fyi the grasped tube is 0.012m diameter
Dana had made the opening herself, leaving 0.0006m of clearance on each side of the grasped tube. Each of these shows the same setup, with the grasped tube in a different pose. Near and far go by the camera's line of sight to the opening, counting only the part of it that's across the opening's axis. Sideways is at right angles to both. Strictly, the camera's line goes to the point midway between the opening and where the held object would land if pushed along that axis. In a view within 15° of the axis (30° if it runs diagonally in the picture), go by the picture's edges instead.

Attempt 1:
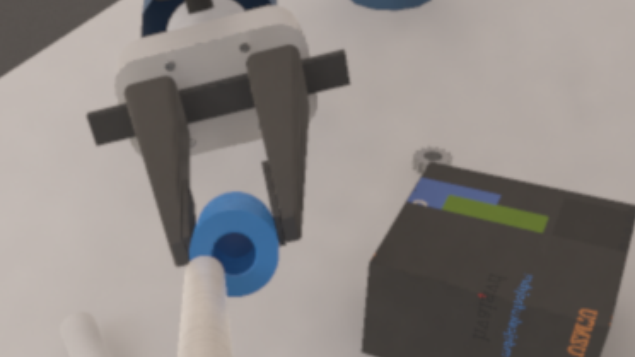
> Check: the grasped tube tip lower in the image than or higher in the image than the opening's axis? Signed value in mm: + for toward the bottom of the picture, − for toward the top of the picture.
7

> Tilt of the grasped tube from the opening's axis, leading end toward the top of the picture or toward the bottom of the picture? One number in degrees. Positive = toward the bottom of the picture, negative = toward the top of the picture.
0

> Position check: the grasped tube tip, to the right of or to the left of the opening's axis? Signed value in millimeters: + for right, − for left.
-9

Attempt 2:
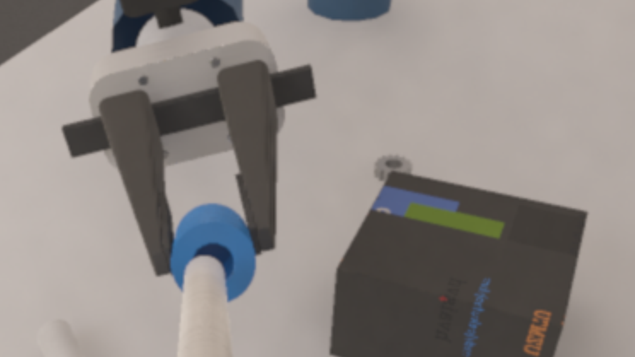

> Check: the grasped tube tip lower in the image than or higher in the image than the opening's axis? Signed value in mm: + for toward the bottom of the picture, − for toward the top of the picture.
1

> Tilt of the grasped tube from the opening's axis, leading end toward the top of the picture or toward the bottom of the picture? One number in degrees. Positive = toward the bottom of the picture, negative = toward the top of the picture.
0

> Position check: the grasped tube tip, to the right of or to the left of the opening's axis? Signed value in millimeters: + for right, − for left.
-3

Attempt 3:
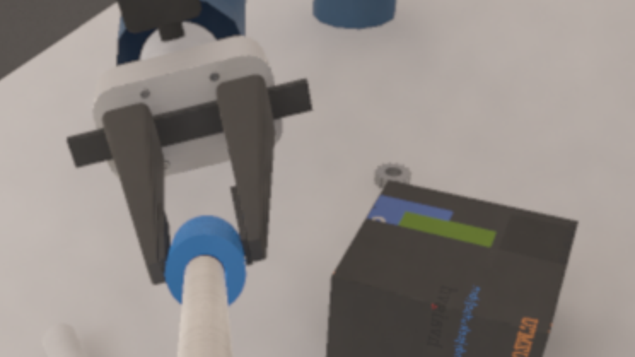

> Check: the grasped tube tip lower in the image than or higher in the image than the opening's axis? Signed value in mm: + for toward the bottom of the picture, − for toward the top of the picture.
-6

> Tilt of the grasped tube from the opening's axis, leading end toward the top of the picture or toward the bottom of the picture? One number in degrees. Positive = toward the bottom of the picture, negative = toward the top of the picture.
0

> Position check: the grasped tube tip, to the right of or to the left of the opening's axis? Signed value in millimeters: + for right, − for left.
0

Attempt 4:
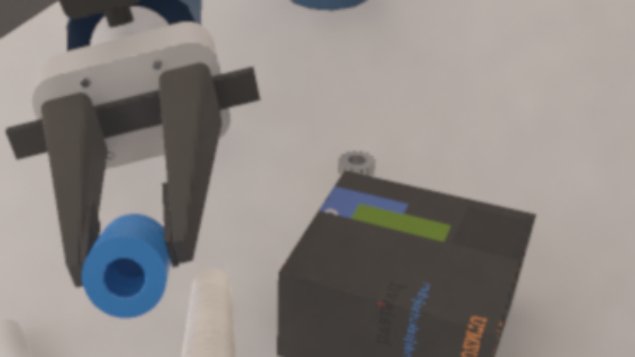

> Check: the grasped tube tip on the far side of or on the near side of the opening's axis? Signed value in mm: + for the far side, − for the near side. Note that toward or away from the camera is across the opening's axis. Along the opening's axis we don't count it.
-6

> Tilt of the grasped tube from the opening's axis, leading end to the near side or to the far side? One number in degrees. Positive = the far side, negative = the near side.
3

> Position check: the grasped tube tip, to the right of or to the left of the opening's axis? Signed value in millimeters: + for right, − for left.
27

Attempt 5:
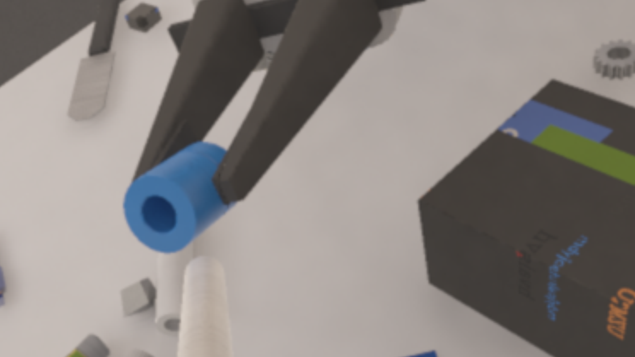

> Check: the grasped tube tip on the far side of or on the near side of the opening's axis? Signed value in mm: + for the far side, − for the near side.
-11

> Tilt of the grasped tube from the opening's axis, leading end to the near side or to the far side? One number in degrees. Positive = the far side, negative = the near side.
29

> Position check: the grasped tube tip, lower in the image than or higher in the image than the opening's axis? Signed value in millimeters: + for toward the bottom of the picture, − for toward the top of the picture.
24

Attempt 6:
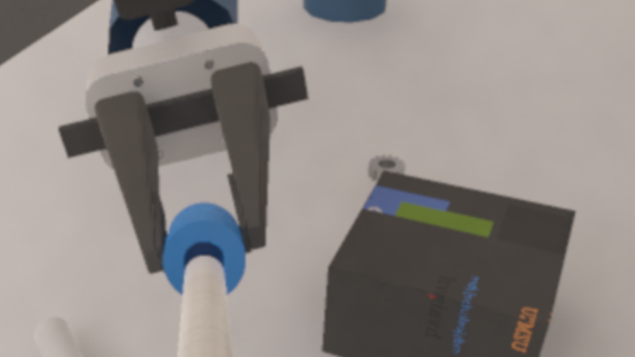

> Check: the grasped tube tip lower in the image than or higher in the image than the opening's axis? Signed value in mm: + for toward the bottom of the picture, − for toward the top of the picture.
0

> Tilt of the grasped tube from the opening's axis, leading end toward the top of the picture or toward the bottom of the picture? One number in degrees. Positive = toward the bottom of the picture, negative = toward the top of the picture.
0

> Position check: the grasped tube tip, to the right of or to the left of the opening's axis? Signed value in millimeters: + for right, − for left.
0

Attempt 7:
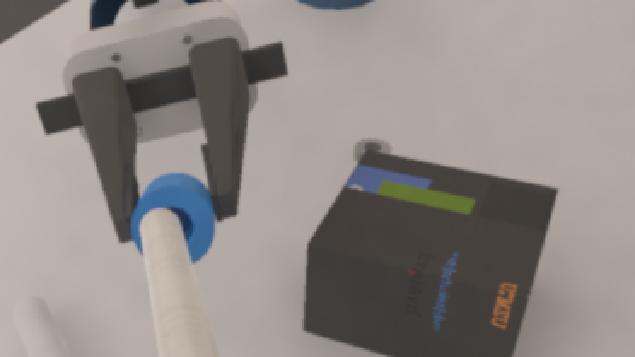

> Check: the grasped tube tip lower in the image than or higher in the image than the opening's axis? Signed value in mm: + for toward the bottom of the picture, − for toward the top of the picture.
-4

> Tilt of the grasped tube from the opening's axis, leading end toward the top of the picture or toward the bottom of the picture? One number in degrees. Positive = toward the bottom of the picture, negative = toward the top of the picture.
-8

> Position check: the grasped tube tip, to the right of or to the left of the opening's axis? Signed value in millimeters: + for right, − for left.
-3

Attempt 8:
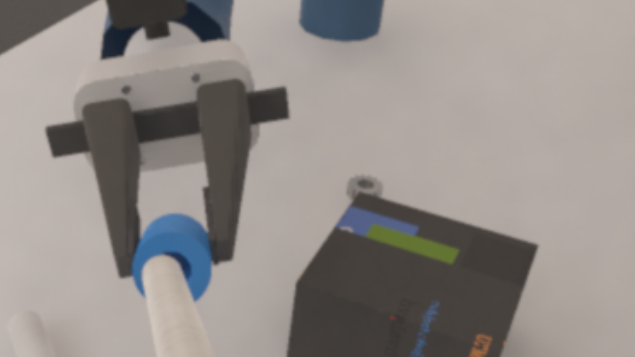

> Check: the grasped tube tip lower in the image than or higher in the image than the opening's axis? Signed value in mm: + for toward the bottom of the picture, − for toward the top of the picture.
-6

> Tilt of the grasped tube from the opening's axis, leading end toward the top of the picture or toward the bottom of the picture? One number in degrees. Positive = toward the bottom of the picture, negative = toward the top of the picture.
0

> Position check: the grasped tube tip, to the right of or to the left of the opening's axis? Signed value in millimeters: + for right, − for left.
-2
